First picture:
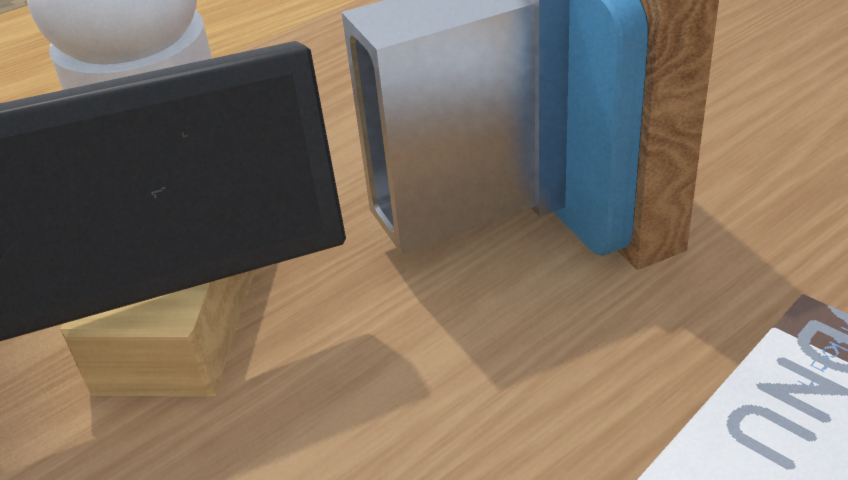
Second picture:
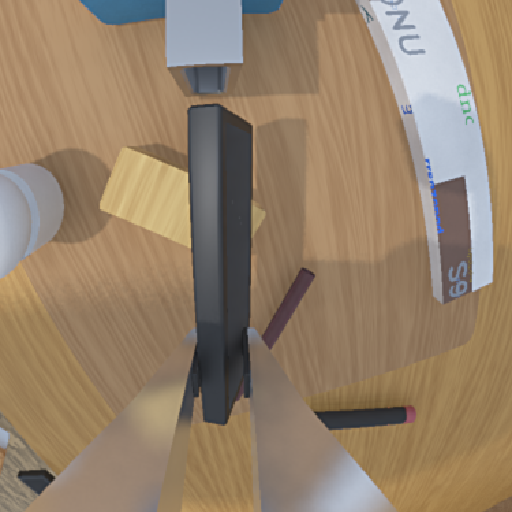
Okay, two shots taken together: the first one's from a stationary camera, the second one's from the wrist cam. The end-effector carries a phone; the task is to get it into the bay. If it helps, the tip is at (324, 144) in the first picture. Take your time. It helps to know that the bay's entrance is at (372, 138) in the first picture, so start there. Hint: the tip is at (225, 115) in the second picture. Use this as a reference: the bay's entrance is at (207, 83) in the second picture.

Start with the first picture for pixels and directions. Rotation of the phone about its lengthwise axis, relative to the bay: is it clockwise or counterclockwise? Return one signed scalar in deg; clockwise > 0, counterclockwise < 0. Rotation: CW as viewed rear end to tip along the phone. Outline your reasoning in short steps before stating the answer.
Across its tip, its midline runs from (305, 46) to (341, 234)
Matched to the bay, that would run from (314, 55) to (332, 222)
So it's rolled about 17° counterclockwise
Final answer: -17

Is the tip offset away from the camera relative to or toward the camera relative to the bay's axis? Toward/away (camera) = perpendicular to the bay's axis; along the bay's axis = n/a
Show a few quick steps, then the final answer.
The first picture: tip at (324, 144), bay at (372, 138)
The second picture: tip at (225, 115), bay at (207, 83)
Let g be the gap along the axis, d the offset away from the first picture's camera, and s the offset downward in the first picture
s ≈ -2.2 mm
In the first picture it looks 10.5 mm out along the axis: 0.96 g + 0.26 d = 10.5
In the second picture it looks 5.7 mm across the axis (right is positive): -0.81 d + 0.58 s = 5.7
Solving: g = 13.3 mm, d = -8.6 mm
Final answer: toward

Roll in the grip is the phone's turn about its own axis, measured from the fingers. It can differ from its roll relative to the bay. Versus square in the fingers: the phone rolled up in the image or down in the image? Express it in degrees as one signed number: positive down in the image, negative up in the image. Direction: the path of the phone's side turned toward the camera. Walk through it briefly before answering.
Across its tip, its midline runs from (305, 46) to (341, 234)
Square in the fingers, that would run from (312, 52) to (334, 225)
So it's rolled about 14° up in the image
Final answer: -14

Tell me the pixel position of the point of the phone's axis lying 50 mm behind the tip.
(90, 202)

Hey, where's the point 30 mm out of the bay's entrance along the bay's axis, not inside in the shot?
(248, 178)

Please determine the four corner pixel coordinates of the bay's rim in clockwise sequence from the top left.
(350, 35), (371, 58), (393, 233), (373, 206)

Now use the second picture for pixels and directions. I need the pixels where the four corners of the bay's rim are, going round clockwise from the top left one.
(182, 68), (227, 66), (223, 93), (193, 95)

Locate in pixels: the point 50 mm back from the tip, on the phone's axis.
(226, 256)

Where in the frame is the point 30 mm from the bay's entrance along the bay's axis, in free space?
(210, 163)

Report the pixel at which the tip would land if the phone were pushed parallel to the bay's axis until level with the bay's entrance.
(224, 78)

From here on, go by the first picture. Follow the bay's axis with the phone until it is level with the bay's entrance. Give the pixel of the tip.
(379, 126)
